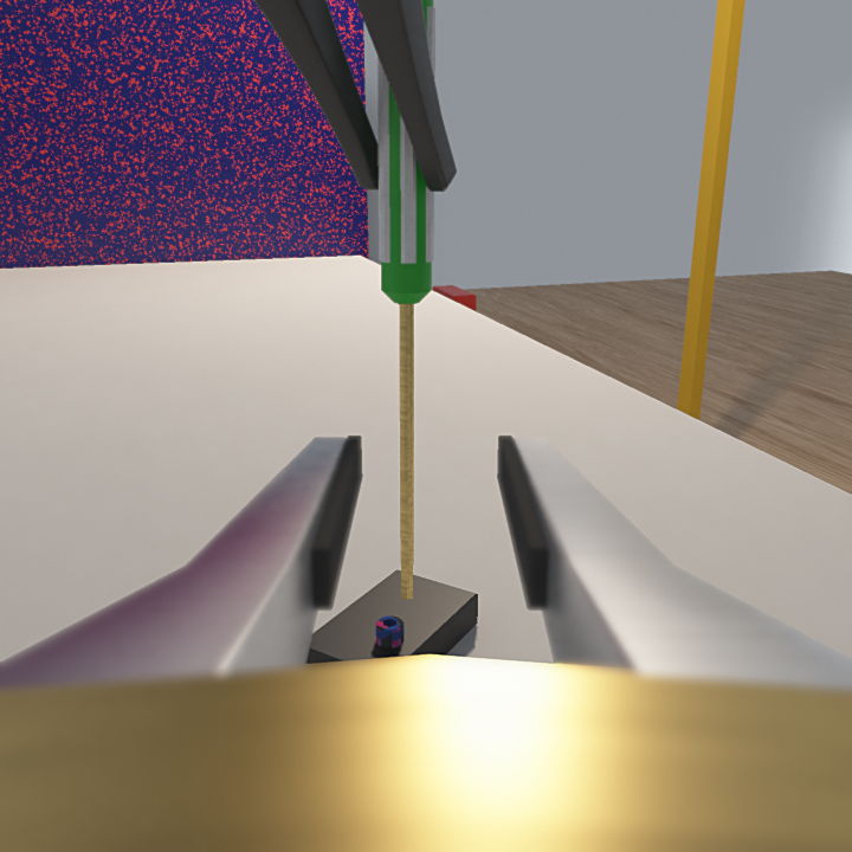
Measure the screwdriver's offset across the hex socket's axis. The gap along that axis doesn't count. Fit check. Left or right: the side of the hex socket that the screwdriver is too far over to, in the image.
Right
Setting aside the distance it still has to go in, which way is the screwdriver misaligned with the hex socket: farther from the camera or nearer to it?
Farther
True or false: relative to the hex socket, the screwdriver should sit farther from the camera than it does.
False
